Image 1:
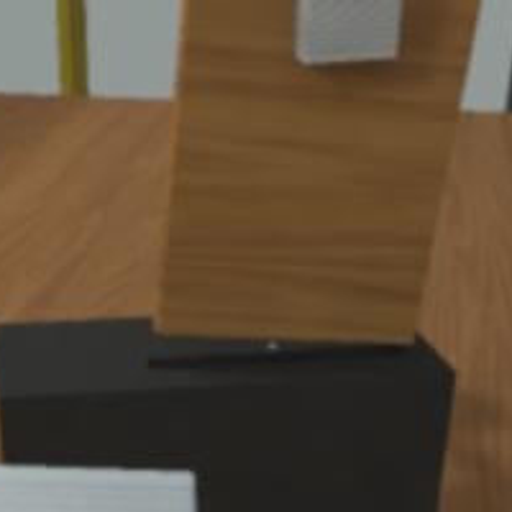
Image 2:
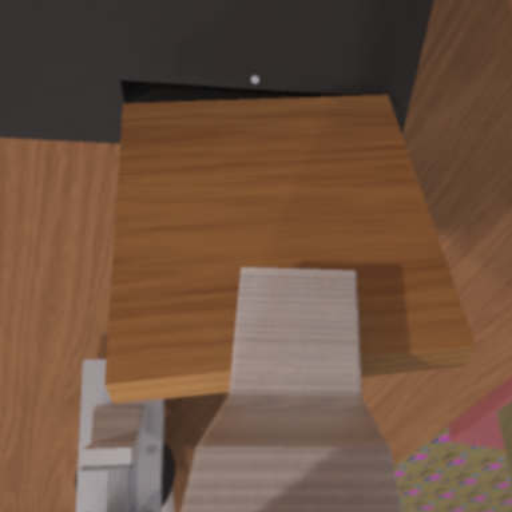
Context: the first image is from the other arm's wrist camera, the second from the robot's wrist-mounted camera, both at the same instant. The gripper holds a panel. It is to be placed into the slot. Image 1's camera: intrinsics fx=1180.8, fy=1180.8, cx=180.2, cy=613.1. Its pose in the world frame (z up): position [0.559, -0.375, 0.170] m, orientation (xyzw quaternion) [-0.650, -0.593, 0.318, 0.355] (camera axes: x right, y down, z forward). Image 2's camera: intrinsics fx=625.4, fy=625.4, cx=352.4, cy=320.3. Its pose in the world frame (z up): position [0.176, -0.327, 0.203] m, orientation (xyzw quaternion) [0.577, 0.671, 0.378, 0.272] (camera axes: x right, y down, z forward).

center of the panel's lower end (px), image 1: [284, 335]
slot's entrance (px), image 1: [278, 356]
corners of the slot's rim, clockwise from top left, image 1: [146, 358], [401, 345], [410, 355], [149, 368]
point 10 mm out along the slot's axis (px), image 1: [281, 318]
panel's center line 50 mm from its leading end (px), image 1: [316, 122]
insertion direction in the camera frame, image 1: [-0.01, 0.84, 0.55]
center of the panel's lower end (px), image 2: [260, 110]
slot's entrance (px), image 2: [255, 101]
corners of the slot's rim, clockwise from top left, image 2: [120, 80], [382, 97], [378, 120], [125, 104]
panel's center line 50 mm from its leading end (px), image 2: [281, 253]
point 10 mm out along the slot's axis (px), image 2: [254, 125]
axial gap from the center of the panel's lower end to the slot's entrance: 5.0 mm
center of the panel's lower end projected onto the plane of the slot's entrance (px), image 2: [260, 98]
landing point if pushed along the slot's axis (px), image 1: [283, 355]

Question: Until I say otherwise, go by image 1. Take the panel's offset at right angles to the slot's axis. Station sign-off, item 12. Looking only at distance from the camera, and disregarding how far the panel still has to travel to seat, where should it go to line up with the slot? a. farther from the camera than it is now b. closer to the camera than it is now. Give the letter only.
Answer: b

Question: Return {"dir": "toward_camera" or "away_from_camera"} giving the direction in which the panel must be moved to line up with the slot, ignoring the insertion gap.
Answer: {"dir": "toward_camera"}

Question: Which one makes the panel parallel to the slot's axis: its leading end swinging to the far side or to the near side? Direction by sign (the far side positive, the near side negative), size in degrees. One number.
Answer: +3

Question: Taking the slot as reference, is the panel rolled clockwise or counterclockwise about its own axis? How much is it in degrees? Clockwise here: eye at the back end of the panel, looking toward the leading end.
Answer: counterclockwise, 2°

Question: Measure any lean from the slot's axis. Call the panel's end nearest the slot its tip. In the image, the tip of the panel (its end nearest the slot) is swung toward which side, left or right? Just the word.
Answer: left

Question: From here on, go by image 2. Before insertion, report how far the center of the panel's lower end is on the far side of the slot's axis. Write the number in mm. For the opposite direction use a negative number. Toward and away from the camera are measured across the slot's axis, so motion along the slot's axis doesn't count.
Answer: -1.1

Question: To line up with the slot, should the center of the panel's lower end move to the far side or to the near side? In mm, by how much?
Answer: far side, 1.1 mm
